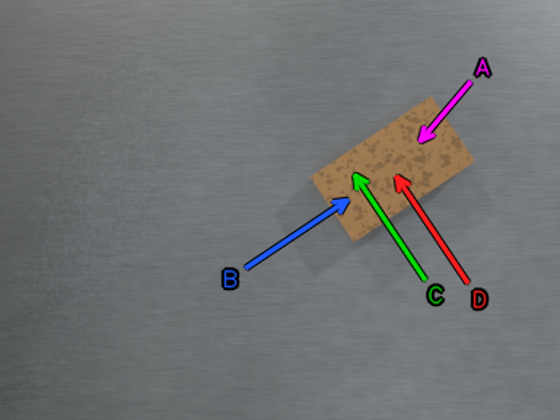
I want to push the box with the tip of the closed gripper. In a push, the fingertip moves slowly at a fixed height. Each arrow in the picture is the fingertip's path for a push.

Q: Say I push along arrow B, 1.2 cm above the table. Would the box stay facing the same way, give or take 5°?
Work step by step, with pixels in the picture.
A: The push goes from [246, 267] to [346, 200].
In the picture, it goes mostly right.
The center of mass is at [391, 169].
The push's line passes through the center of mass.
Pushing right, through the center of mass, slides it with almost no turn.
Answer: Yes
